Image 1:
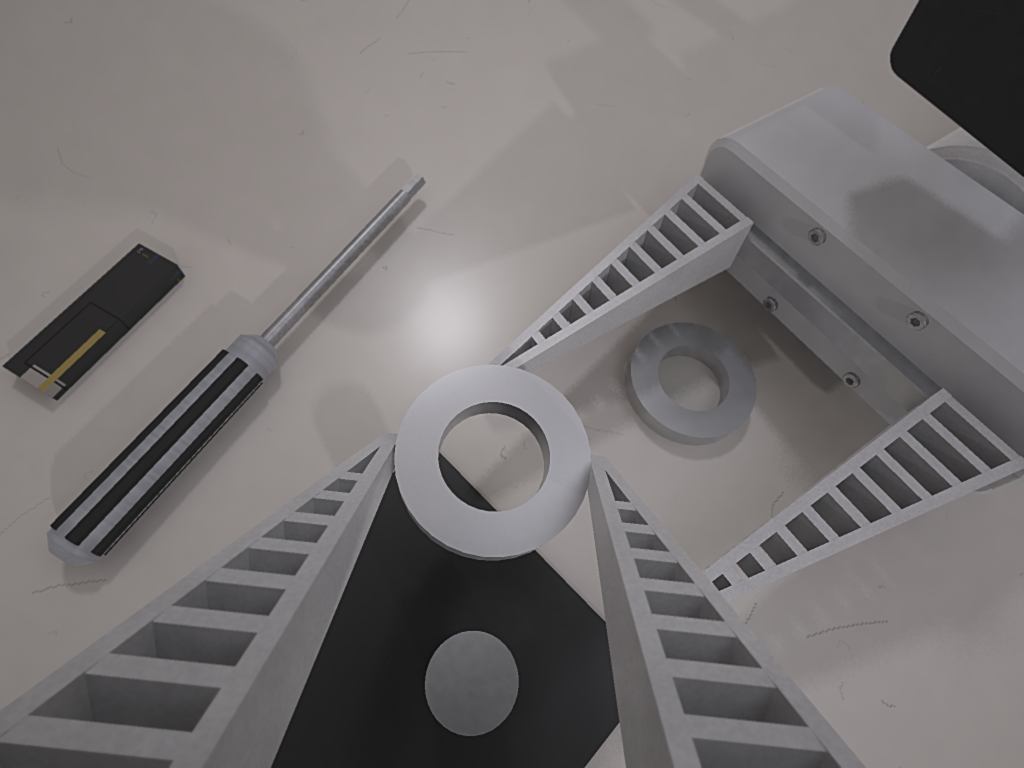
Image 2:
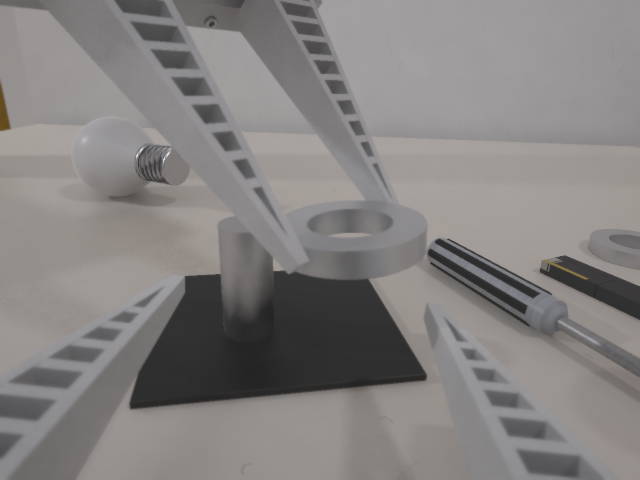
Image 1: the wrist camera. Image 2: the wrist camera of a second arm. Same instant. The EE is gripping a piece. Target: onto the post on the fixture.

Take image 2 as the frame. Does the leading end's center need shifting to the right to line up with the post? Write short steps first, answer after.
Leading end at x=350, y=247, post at x=245, y=223
Gap along the axis ≈ 3.0 mm
Pushed straight on, it lands at x=350, y=257
Its miss has a component of 103.9 px to the right
Scale that way ≈ 3.18 px/mm
Offset = 103.9 / 3.18 = 32.7 mm
So: No

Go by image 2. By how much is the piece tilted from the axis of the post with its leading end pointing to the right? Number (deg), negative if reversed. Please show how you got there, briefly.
Leading end at x=350, y=247
10 mm back along its center line: x=349, y=214
If it were straight, that would be at x=352, y=214
The difference has a component of 2.5 px to the left
At about 3.59 px/mm, that's 2.5 / 3.59 = 0.7 mm
Its rear end leans asin(0.7 / 10) = 4° that way, so its leading end points to the right
So: 4

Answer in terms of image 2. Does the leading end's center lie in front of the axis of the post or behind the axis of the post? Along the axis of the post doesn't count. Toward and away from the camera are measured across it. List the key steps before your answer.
Leading end at x=350, y=247, post at x=245, y=223
Gap along the axis ≈ 3.0 mm
Pushed straight on, it lands at x=350, y=257
Its miss has a component of 33.9 px toward the viewer
Scale that way ≈ 1.14 px/mm
Offset = 33.9 / 1.14 = 29.7 mm
So: In front
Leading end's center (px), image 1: x=491, y=463
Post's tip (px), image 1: x=472, y=681
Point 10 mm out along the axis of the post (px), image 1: x=473, y=683
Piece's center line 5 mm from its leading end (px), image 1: x=493, y=458
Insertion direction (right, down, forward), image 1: [-0.08, 0.43, 0.90]
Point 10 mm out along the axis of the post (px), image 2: x=244, y=195
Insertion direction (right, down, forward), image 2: [-0.02, 0.93, 0.36]
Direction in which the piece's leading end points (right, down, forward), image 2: [0.05, 0.93, 0.36]
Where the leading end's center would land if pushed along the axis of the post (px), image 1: x=490, y=467

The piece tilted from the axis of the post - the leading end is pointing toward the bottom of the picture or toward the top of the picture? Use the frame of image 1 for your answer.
Up
